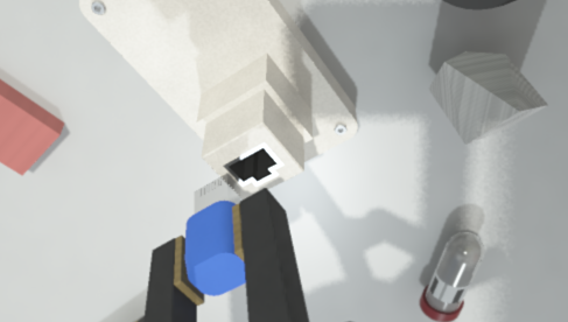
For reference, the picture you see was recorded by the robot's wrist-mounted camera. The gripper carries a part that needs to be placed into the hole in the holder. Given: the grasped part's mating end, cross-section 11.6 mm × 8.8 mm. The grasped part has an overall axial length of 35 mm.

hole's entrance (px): (253, 165)
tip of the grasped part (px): (217, 189)
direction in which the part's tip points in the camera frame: [-0.04, -0.69, 0.72]
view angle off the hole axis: 40 deg
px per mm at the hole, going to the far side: 2.7
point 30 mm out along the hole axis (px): (248, 241)
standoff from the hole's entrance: 1.9 mm
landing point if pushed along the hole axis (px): (217, 185)

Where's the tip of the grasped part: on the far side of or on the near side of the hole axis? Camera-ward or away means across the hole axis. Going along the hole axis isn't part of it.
far side

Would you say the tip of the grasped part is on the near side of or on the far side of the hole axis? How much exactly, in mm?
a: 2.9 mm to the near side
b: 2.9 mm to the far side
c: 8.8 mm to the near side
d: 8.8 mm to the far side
d

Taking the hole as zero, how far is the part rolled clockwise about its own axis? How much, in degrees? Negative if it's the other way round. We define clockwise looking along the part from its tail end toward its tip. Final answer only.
3

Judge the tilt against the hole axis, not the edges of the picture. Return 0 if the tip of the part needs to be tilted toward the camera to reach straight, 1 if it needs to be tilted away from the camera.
0

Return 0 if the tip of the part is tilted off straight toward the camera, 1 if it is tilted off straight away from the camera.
1

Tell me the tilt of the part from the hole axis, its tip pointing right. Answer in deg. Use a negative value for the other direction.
-5

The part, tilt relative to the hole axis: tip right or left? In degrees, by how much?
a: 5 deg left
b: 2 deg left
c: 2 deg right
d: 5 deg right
a
